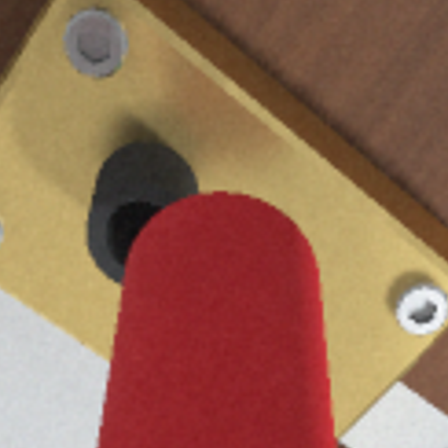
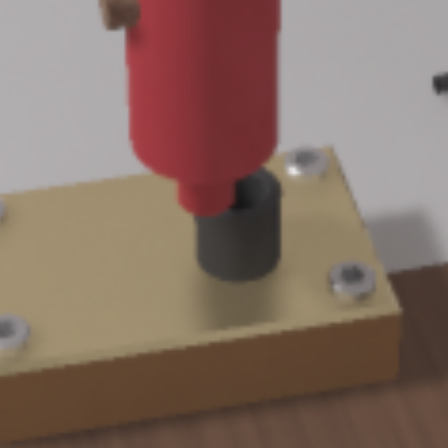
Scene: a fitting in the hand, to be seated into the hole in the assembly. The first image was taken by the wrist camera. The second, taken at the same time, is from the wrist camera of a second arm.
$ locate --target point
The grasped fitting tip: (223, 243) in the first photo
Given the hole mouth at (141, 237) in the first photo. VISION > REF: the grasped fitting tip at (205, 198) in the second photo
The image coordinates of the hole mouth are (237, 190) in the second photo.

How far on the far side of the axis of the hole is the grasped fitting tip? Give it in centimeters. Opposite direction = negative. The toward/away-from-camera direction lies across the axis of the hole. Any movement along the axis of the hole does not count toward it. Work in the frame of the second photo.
-0.82

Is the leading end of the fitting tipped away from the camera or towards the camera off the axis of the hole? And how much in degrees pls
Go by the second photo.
0°
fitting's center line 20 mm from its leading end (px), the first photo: (220, 336)
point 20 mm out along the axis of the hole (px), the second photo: (237, 73)
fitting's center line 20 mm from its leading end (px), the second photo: (203, 77)
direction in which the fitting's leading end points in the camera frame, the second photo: [0.03, 0.78, 0.63]
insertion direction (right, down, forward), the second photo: [0.03, 0.78, 0.63]
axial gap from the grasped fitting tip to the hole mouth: 0.56 cm
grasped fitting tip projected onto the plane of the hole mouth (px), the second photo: (206, 230)
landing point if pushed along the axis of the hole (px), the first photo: (224, 220)

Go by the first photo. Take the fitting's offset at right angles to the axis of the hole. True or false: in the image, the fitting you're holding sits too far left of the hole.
False

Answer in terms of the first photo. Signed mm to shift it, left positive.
8.8 mm
